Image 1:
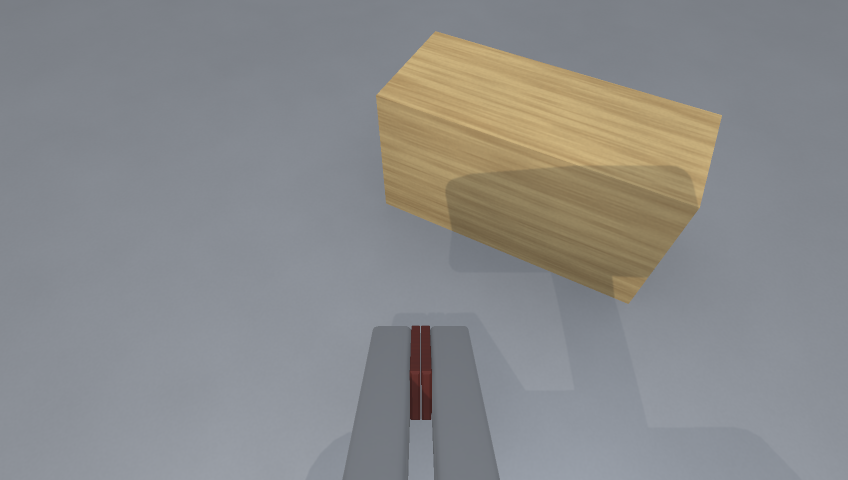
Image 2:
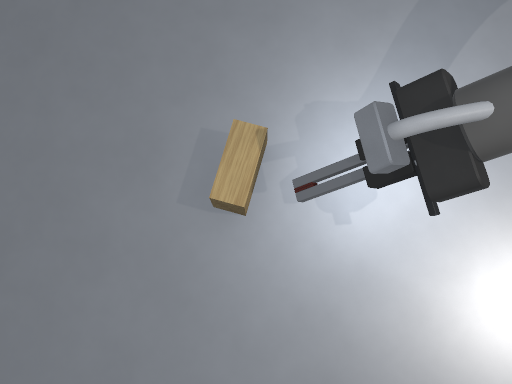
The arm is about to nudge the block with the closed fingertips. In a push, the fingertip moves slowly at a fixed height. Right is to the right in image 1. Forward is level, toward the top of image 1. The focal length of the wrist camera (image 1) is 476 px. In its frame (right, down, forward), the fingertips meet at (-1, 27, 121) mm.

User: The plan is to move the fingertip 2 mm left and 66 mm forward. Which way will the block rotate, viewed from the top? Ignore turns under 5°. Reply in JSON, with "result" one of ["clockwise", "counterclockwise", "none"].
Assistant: {"result": "clockwise"}

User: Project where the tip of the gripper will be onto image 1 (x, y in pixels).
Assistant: (414, 160)

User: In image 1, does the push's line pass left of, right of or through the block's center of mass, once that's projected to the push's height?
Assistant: Left of it
